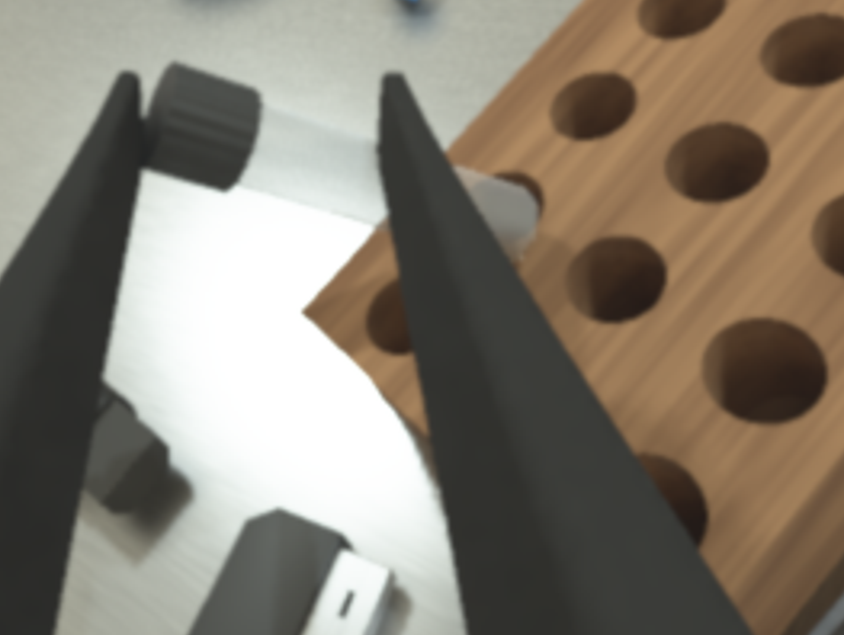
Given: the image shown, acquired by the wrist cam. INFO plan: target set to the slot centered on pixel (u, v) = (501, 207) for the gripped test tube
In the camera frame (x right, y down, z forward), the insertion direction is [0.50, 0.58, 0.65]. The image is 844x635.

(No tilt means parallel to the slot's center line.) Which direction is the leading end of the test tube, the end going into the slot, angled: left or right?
right

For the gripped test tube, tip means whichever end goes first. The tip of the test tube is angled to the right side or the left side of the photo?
It is angled to the right side.

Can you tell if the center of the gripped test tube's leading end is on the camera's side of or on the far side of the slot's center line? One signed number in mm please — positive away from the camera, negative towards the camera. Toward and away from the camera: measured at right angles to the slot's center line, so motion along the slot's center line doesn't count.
-9.3

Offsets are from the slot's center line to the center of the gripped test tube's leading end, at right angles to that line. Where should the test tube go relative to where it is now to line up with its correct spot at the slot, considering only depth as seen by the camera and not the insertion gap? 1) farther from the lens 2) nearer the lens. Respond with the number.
1
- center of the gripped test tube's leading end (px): [515, 227]
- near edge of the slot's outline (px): [521, 238]
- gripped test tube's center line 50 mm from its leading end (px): [254, 145]
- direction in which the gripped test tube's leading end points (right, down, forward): [0.90, 0.29, 0.33]
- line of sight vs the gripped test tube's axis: 56°
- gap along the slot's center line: 5.0 mm
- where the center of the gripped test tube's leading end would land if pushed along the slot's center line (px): [525, 242]
